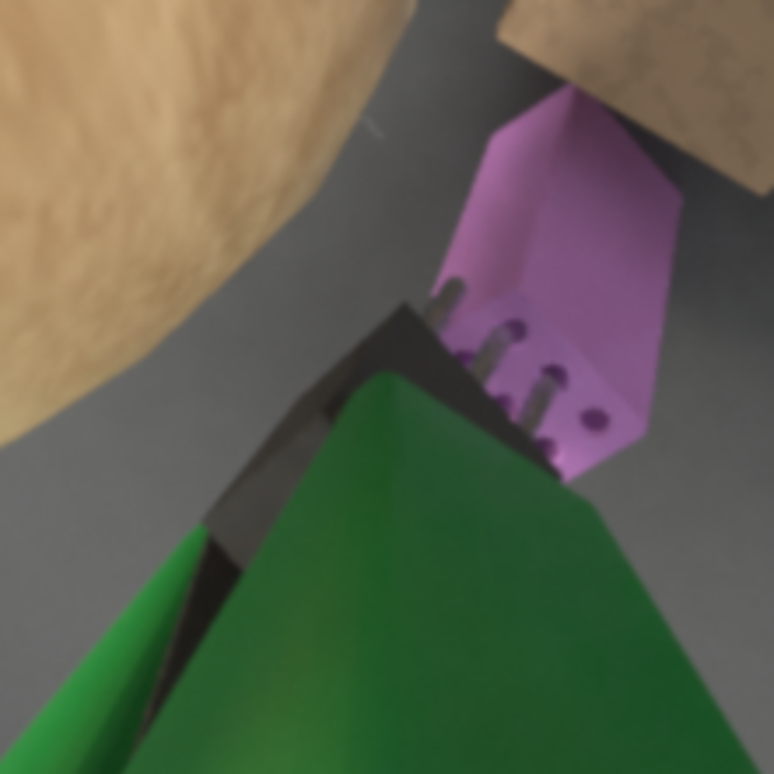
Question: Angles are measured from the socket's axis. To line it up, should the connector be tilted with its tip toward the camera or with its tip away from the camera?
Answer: Tilt it 10.1° with its tip toward the camera.

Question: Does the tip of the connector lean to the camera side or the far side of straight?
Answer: It leans to the far side, by 10.1°.

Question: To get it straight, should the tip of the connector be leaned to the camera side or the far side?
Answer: Lean it 10.1° to the camera side.

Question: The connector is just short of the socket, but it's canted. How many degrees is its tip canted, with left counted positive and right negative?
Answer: -8.3°

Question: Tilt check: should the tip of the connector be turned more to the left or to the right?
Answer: left

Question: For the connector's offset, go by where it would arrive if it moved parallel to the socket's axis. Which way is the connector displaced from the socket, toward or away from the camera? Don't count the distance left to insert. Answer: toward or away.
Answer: toward

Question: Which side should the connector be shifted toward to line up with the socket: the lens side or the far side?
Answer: the far side

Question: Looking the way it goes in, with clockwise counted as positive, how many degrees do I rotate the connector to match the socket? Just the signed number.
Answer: +7.5

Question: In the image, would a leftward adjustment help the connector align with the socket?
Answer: No

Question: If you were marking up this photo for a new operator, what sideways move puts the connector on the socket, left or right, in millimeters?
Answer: Right, 4.6 mm
